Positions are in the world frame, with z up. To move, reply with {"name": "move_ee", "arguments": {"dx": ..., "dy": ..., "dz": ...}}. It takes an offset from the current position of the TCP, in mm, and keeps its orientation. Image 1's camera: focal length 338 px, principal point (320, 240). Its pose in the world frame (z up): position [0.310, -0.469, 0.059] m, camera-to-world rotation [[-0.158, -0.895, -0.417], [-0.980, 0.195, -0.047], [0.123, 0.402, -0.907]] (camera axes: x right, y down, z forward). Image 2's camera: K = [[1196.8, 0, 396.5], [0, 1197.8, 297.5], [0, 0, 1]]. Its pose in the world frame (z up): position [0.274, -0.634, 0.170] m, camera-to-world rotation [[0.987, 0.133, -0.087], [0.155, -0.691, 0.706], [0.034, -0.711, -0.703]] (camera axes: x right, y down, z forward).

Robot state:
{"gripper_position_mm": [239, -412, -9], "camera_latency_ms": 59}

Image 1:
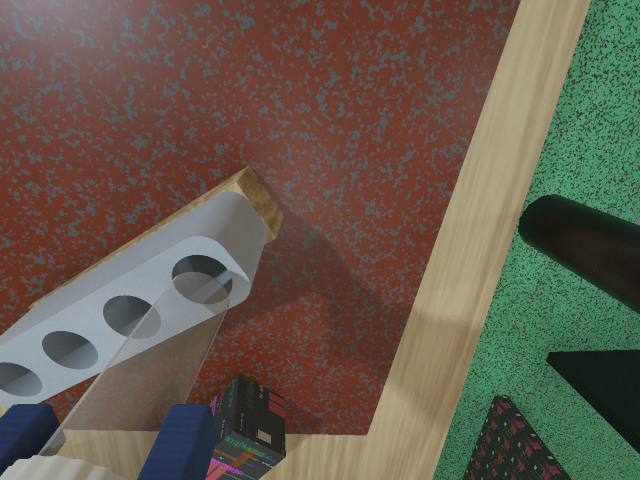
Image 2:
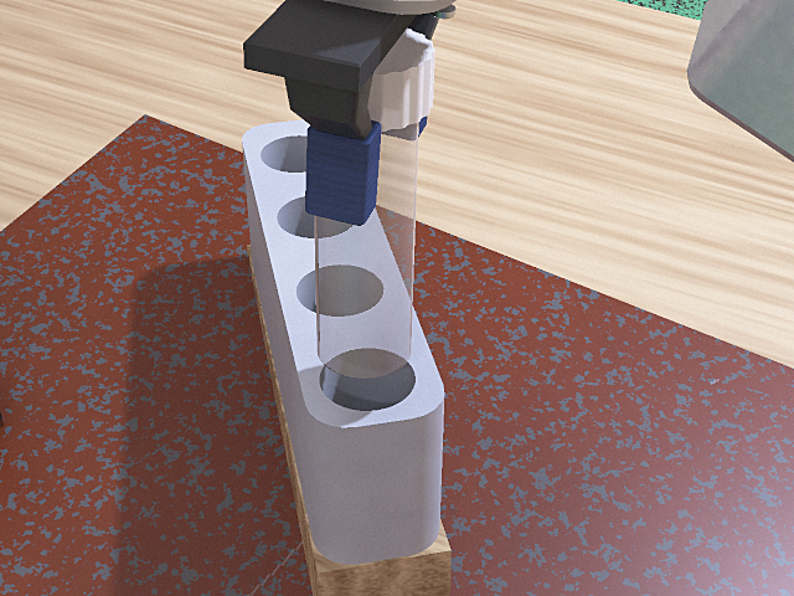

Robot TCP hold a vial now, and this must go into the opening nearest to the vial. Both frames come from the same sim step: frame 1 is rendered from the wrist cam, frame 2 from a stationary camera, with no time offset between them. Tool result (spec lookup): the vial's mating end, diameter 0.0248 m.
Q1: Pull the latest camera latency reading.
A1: 59 ms
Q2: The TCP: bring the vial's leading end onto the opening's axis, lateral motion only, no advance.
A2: {"name": "move_ee", "arguments": {"dx": 0, "dy": 2, "dz": 0}}
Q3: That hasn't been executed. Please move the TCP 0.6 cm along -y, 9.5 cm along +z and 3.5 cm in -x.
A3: {"name": "move_ee", "arguments": {"dx": -35, "dy": -6, "dz": 95}}
